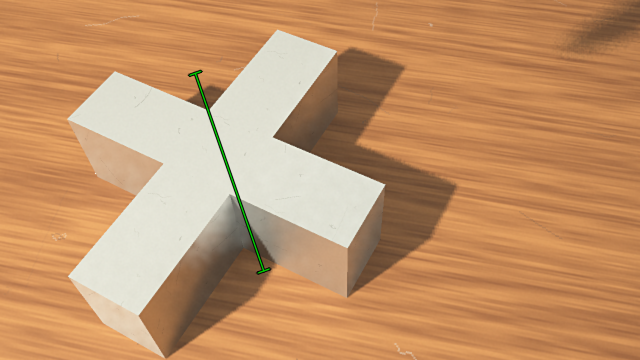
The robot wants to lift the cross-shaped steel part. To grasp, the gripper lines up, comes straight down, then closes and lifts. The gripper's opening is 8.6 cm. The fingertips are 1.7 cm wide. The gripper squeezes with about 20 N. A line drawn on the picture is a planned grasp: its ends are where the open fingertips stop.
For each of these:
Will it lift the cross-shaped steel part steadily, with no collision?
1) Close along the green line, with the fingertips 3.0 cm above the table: Yes.
